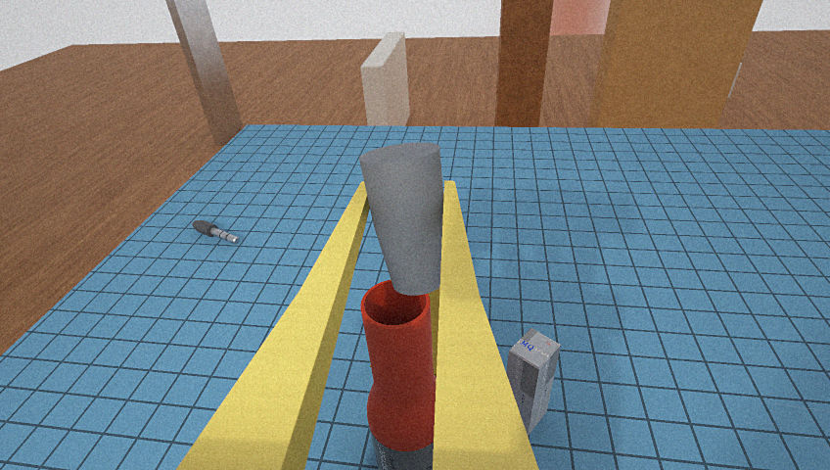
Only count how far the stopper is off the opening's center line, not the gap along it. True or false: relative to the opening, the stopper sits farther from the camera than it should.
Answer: False

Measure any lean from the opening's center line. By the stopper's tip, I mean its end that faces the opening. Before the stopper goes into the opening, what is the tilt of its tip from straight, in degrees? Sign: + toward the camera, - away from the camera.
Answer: +14°

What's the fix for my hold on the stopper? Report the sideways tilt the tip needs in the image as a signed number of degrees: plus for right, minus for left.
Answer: -4°

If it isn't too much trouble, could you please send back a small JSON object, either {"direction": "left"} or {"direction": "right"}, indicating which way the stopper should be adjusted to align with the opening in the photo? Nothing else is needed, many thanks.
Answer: {"direction": "left"}

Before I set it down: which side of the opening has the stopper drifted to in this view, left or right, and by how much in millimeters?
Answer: Right, 8.2 millimeters

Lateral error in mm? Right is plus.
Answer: 8.2 mm
